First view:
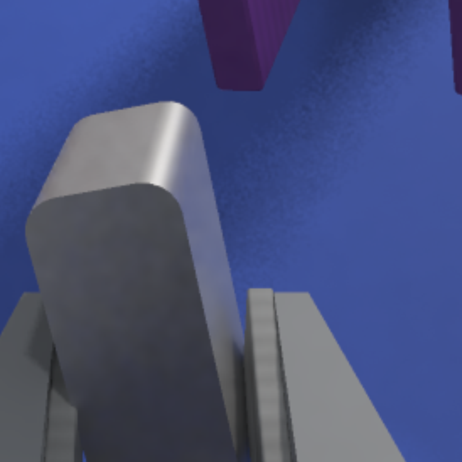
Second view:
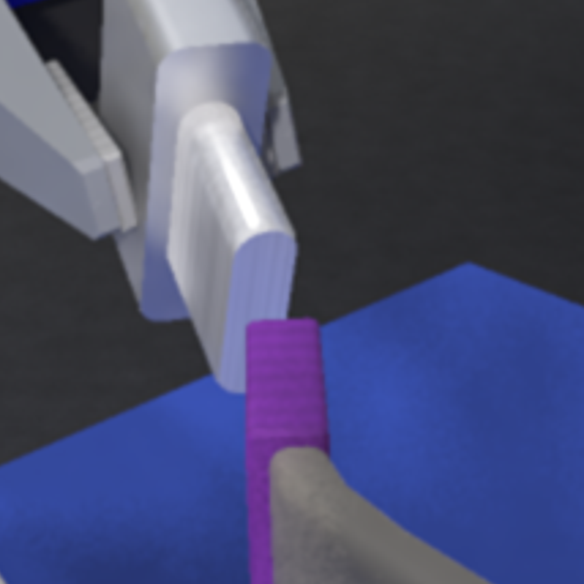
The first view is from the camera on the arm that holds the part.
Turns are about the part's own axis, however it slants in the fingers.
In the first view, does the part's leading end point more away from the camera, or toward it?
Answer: Away
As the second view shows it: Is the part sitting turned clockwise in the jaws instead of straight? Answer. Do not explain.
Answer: Yes
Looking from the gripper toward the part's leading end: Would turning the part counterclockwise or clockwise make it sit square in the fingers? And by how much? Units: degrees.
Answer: Clockwise, 12°
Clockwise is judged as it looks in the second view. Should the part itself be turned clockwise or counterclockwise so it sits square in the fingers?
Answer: Counterclockwise
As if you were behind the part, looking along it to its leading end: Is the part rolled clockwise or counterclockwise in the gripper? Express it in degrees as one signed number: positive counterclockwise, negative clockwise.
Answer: 12
